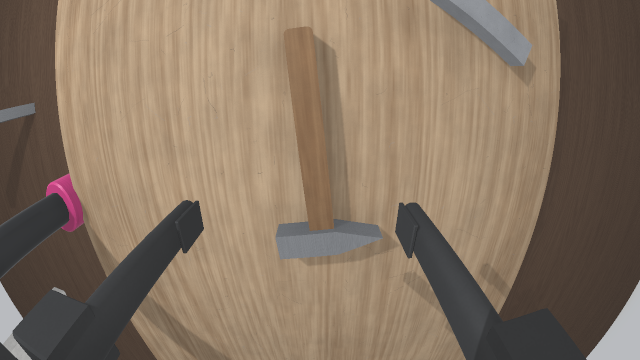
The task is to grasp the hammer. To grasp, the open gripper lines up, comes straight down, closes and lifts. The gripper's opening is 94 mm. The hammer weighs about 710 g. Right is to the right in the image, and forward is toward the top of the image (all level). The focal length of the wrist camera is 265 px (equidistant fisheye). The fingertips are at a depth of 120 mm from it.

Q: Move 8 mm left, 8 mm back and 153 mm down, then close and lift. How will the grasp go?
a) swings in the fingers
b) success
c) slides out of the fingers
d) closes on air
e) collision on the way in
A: a

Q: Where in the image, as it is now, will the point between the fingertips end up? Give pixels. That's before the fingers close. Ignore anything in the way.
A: [300, 153]

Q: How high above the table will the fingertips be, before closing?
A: 11 mm
